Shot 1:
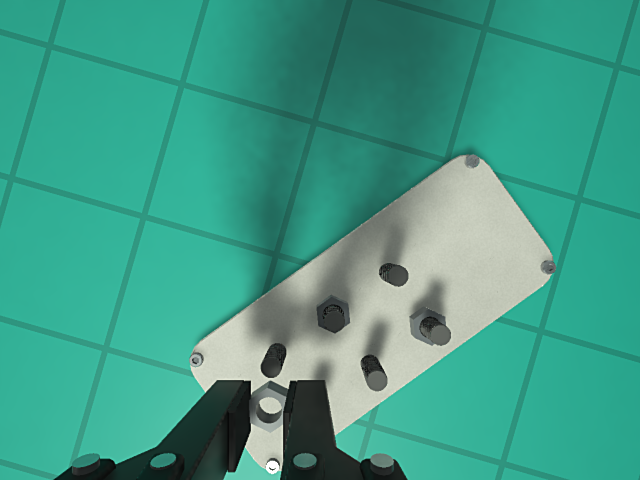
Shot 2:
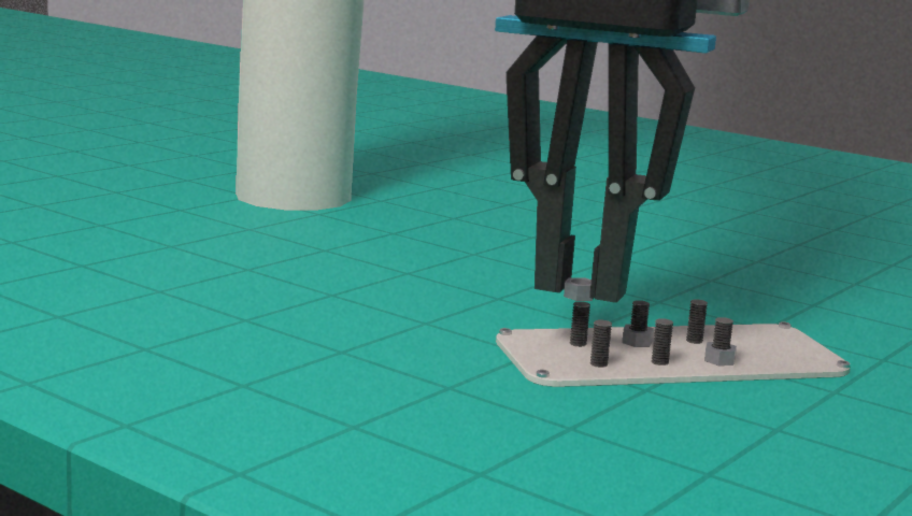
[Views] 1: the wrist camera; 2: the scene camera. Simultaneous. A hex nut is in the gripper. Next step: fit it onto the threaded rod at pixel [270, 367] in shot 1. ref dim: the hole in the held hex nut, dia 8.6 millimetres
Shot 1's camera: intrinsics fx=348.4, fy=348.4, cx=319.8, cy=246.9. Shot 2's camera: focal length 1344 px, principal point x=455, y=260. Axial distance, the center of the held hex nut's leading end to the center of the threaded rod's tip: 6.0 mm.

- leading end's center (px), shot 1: x=271, y=401
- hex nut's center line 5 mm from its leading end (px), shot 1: x=269, y=407
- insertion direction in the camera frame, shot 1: [0.00, 0.00, 1.00]
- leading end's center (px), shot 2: x=579, y=296
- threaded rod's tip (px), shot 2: x=581, y=303
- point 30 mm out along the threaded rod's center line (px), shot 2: x=587, y=238
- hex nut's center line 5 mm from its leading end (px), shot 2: x=580, y=285
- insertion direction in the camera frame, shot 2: [-0.06, 0.96, 0.27]
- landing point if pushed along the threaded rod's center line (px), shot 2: x=578, y=309
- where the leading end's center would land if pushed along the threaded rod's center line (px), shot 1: x=274, y=393
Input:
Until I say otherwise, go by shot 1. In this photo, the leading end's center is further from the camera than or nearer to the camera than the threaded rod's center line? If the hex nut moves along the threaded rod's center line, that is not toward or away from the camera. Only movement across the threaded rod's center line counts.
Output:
further
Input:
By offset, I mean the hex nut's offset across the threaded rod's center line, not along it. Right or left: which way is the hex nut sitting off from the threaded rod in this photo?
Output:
right
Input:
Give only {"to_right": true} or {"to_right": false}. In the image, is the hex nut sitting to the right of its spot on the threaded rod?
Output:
{"to_right": true}
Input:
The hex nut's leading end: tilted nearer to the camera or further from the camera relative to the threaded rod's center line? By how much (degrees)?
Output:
0.0°
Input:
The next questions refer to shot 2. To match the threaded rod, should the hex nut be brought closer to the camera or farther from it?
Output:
Farther
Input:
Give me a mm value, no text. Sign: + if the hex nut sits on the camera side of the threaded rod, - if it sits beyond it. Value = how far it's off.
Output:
9
